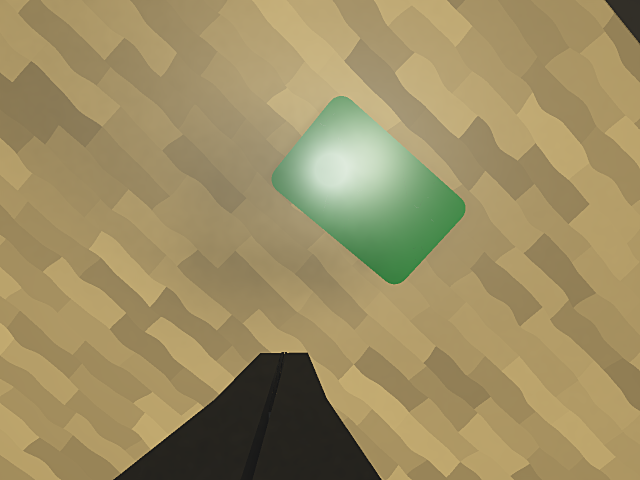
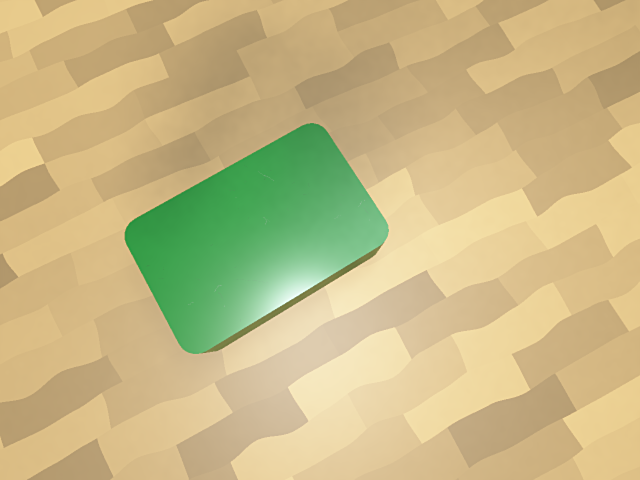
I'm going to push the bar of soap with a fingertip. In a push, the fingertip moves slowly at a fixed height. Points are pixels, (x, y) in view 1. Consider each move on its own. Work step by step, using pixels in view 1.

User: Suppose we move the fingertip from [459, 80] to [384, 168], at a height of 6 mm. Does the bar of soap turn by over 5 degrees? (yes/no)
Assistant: Center of mass: [366, 192]
The line of the push goes through the center of mass.
That leaves almost no lever to turn it.
Answer: no

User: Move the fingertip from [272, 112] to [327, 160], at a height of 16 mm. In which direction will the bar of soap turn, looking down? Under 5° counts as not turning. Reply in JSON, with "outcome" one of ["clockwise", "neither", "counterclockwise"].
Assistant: Center of mass: [366, 192]
Looking along the push, its line passes 1 mm right of the center of mass.
That leaves almost no lever to turn it.
Answer: {"outcome": "neither"}

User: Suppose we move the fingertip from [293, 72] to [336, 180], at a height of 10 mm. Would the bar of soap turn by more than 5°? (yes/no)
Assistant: Center of mass: [366, 192]
Looking along the push, its line passes 13 mm right of the center of mass.
Pushing on the right turns it counterclockwise.
Answer: yes
